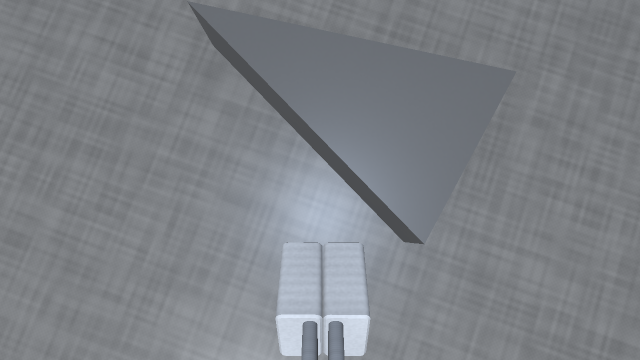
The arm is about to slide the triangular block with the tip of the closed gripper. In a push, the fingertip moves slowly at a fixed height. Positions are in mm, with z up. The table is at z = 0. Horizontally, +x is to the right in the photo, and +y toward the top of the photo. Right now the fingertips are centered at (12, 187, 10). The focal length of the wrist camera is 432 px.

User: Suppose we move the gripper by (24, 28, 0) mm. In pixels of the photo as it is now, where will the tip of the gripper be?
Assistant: (412, 155)

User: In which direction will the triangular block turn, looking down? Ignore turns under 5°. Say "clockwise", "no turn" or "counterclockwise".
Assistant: counterclockwise

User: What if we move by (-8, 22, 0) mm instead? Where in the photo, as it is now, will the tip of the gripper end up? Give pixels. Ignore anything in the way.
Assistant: (291, 177)

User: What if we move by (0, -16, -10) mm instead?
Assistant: (322, 320)
